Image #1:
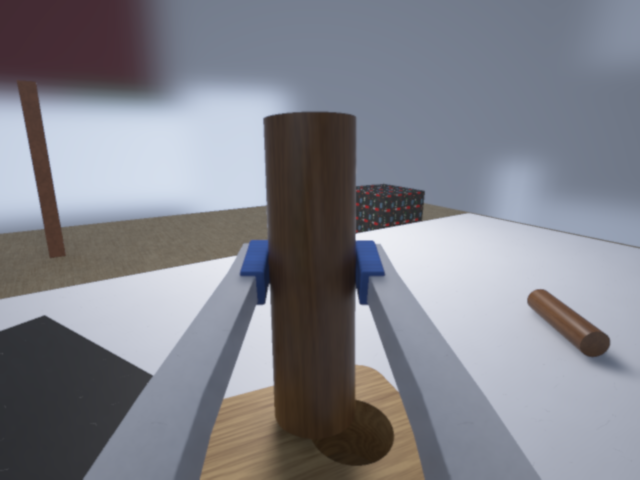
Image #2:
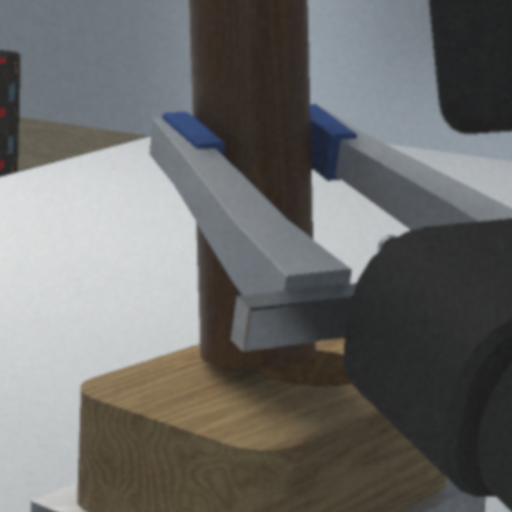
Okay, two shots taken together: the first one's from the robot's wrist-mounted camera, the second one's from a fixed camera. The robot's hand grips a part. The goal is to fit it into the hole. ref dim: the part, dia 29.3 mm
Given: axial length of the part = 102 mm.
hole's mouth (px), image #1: [351, 428]
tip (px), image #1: [314, 409]
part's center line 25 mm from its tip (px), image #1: [313, 345]
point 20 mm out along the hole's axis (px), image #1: [354, 380]
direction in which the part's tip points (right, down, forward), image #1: [0.02, 0.99, 0.17]
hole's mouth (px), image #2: [312, 367]
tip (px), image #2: [258, 354]
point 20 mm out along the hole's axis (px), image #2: [316, 290]
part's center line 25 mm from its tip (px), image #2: [255, 256]
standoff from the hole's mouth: 3.1 mm
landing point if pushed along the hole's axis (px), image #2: [257, 365]
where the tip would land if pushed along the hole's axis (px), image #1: [314, 416]
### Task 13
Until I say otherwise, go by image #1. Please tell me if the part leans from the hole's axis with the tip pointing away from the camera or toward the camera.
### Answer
toward
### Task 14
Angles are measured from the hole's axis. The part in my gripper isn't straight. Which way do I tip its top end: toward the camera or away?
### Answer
Toward the camera.
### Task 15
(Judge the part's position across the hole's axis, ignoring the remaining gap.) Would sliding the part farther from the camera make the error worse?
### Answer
Yes
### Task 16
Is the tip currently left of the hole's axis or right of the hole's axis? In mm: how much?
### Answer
13.3 mm left
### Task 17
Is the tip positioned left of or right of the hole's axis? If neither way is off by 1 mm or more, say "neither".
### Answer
left
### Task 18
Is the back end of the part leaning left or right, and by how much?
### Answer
Left, 2.5°
